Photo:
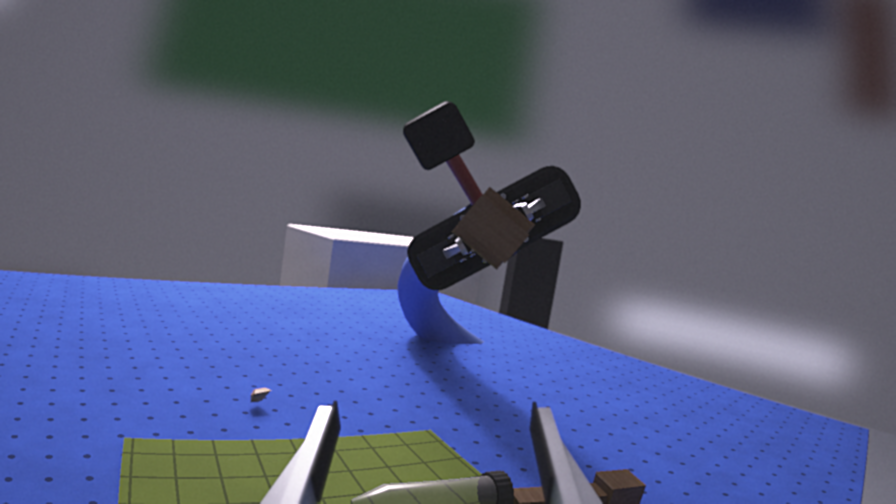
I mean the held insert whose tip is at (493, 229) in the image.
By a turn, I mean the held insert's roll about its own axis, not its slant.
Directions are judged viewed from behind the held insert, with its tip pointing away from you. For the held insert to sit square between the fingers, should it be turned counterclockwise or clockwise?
Counterclockwise
